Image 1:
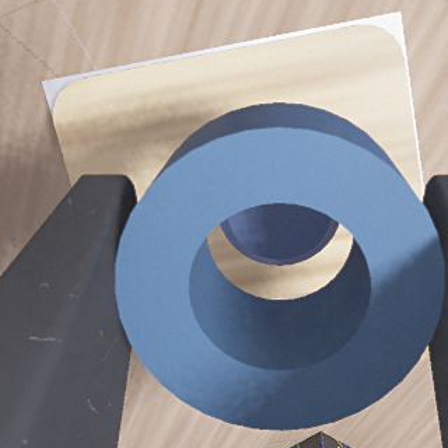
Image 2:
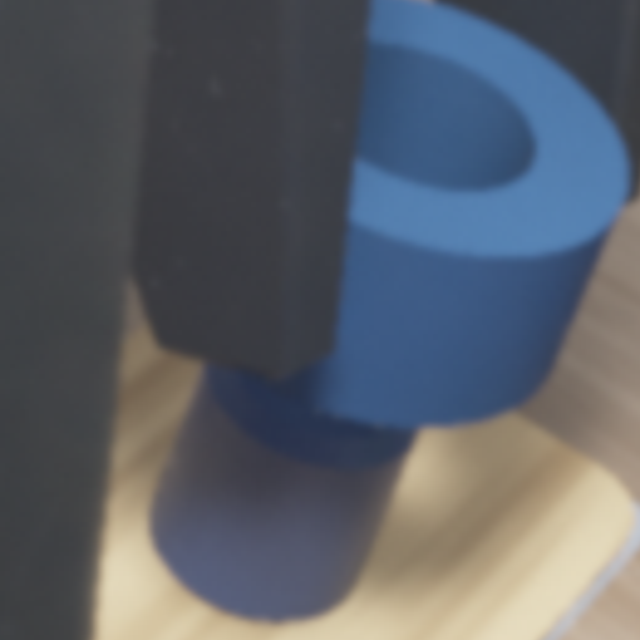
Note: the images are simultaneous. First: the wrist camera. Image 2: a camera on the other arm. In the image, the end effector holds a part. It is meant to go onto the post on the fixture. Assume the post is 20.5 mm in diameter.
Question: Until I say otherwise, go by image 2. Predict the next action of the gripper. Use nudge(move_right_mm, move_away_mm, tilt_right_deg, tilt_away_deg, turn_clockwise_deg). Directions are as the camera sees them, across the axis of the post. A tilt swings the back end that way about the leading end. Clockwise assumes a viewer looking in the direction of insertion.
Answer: nudge(0.1, 0.0, 0, 0, 0)
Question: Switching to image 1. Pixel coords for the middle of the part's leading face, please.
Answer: (279, 233)
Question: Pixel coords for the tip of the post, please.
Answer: (279, 210)
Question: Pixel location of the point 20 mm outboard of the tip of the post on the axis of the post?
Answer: (279, 258)
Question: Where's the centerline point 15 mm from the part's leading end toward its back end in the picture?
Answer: (279, 276)
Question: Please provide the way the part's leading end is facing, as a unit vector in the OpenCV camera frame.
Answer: [0.00, -0.27, 0.96]
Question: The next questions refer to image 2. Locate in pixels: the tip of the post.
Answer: (321, 374)
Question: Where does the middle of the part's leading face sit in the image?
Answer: (355, 285)
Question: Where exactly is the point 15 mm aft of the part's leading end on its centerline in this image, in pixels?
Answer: (408, 149)
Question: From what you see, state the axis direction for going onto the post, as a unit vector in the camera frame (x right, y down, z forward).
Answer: [-0.34, 0.85, 0.39]
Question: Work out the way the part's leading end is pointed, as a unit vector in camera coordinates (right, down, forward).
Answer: [-0.33, 0.86, 0.39]
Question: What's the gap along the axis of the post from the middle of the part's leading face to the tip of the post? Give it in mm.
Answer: 10.2 mm
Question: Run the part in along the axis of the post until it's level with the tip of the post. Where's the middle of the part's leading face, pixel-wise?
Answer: (320, 374)
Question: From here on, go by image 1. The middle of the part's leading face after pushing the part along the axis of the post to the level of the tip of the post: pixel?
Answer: (279, 211)
